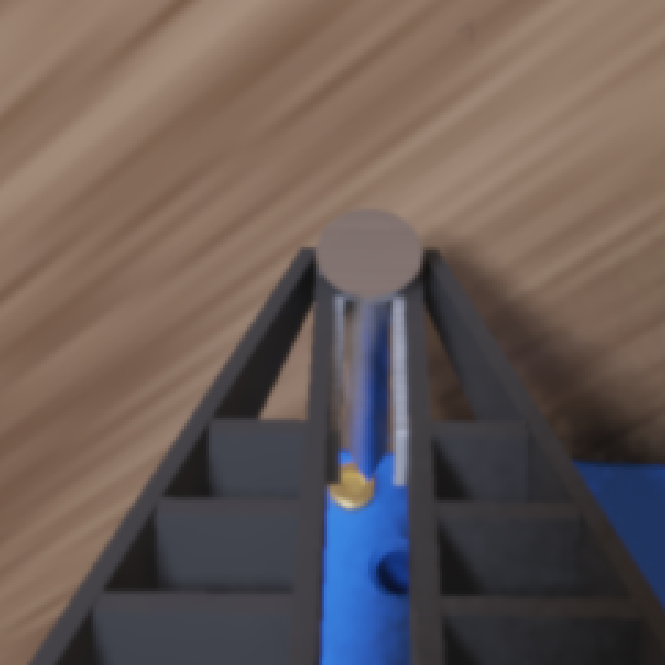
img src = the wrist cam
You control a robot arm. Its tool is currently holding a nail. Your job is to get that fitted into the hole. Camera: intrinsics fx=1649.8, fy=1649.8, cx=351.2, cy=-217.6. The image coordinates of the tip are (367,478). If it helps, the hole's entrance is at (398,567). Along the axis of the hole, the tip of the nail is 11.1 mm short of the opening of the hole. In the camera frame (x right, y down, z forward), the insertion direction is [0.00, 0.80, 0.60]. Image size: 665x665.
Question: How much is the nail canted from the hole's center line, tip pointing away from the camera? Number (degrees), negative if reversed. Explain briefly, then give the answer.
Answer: Tip at (367,478)
30 mm back along its center line: (369,295)
If it were straight, that would be at (369,295)
The difference has a component of 0.0 px farther from the camera
At about 9.45 px/mm, that's 0.0 / 9.45 = 0.0 mm
Its tail end leans asin(0.0 / 30) = 0° that way
Final answer: 0
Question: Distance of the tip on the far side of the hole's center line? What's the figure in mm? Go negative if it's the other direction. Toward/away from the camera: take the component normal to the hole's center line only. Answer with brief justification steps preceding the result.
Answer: Tip at (367,478), hole at (398,567)
Gap along the axis ≈ 11.1 mm
Pushed straight in, it lands at (367,536)
Its miss has a component of 30.2 px farther from the camera
Scale that way ≈ 9.36 px/mm
Offset = 30.2 / 9.36 = 3.2 mm
Final answer: 3.2
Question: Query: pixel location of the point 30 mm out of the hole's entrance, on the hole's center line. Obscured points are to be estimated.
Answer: (403,399)
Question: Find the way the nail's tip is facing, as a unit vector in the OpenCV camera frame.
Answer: [0.00, 0.80, 0.60]
